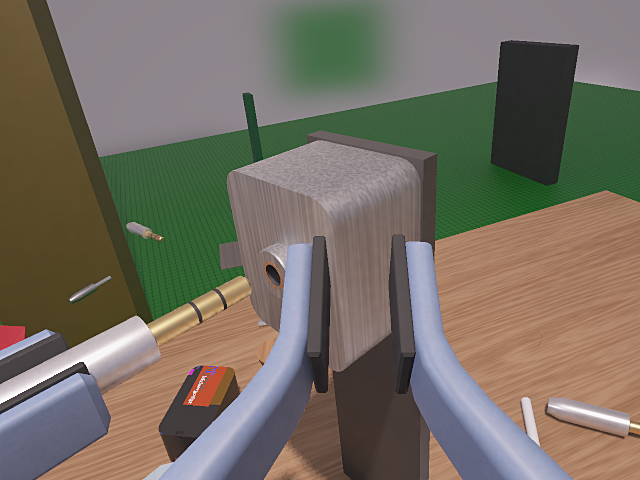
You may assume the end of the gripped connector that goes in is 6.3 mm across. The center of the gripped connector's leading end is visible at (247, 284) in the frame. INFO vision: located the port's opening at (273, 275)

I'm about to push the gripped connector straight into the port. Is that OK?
No. Shift the gripped connector 1.3 mm toward the bottom of the picture and 0.7 mm toward the viewer. Then push it straight in.
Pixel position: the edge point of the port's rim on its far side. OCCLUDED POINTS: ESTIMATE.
(268, 277)
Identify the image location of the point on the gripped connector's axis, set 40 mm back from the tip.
(107, 360)
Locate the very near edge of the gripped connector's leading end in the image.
(250, 282)
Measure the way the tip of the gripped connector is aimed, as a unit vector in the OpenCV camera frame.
[0.72, -0.38, 0.58]
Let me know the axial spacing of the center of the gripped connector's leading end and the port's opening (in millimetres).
8.3 mm
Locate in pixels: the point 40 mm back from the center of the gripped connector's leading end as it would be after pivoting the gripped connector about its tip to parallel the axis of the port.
(105, 359)
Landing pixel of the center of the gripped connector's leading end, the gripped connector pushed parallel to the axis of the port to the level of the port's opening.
(270, 272)
